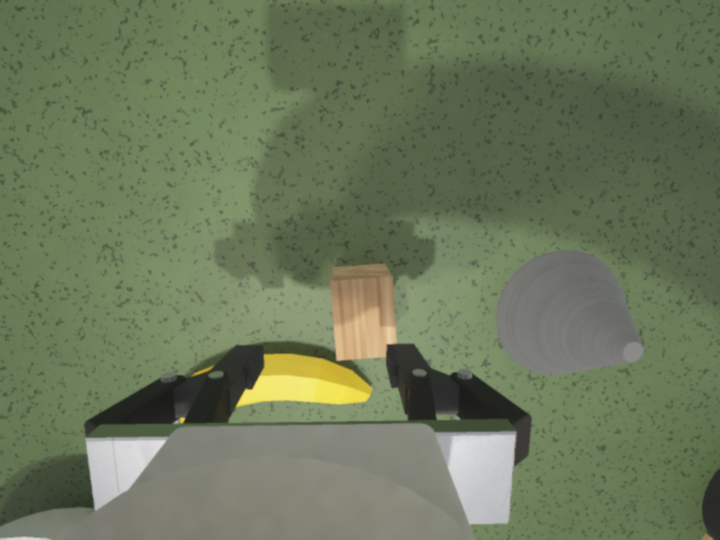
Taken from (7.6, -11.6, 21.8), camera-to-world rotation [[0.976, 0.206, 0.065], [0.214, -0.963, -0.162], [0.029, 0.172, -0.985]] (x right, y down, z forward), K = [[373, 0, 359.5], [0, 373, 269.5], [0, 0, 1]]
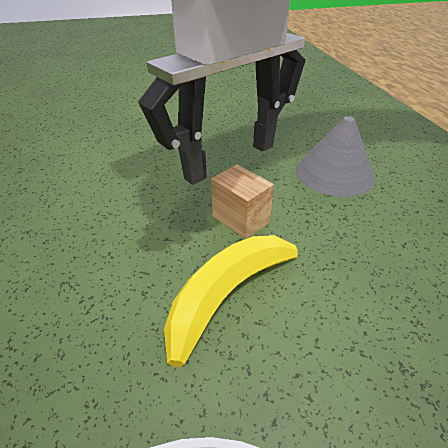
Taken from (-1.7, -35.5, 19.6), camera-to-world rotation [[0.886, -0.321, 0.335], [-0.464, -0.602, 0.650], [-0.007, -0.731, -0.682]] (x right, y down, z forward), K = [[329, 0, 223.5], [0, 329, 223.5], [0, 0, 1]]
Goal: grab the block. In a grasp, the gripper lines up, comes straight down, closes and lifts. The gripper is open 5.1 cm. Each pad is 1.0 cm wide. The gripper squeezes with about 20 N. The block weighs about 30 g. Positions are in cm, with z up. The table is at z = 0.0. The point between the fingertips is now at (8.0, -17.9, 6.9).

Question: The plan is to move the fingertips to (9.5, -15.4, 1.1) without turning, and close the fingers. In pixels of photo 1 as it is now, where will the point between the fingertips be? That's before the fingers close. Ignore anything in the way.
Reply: (366, 278)

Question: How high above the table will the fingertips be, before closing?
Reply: 1.1 cm

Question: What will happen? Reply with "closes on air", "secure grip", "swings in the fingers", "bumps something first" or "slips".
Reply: secure grip
